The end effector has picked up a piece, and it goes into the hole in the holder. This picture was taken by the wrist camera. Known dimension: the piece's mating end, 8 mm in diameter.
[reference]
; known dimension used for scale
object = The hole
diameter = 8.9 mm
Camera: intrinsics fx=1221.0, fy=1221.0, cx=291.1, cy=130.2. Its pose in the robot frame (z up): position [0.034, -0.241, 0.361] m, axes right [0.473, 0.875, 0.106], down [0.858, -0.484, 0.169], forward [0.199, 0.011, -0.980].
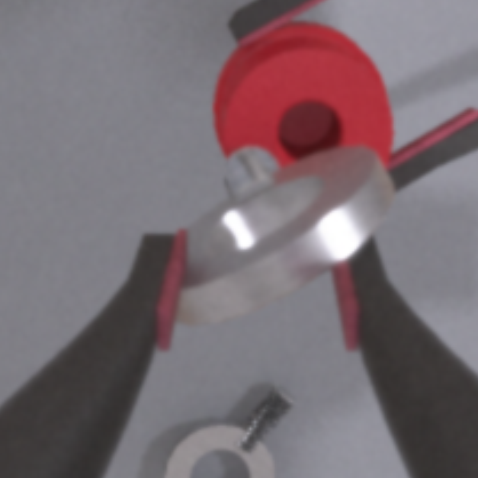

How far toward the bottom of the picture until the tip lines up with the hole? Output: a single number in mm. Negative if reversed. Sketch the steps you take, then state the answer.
Tip at (251, 173), hole at (309, 133)
Gap along the axis ≈ 0.8 mm
Pushed straight in, it lands at (251, 172)
Its miss has a component of 38.1 px toward the bottom of the picture
Scale that way ≈ 7.01 px/mm
Offset = 38.1 / 7.01 = 5.4 mm
Answer: -5.4

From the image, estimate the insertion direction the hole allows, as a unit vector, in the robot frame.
[0.00, 0.05, -1.00]

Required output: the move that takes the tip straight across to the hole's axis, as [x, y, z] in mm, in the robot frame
[-0.9, 9.7, 0.5]

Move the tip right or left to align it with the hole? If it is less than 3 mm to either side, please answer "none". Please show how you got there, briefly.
Tip at (251, 173), hole at (309, 133)
Gap along the axis ≈ 0.8 mm
Pushed straight in, it lands at (251, 172)
Its miss has a component of 58.2 px left
Scale that way ≈ 7.16 px/mm
Offset = 58.2 / 7.16 = 8.1 mm
Answer: Right

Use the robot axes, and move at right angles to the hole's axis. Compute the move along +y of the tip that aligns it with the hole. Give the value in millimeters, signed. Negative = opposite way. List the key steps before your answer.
Move right ≈ 8.1 mm, along [0.47, 0.88, 0.04]
Move toward the bottom of the picture ≈ -5.4 mm, along [0.88, -0.47, -0.02]
y: 8.1 × 0.88 + -5.4 × -0.47 = 9.7 mm
Answer: 9.7

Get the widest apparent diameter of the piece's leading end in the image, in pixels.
55 px

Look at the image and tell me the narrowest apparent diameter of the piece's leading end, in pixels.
53 px

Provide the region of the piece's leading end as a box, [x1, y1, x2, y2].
[224, 146, 278, 200]

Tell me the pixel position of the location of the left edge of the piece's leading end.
(223, 174)

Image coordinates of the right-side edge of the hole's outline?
(341, 133)

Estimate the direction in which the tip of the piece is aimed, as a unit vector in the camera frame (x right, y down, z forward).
[-0.11, -0.20, 0.97]

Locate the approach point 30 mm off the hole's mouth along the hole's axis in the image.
(329, 184)

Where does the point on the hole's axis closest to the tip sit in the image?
(309, 134)
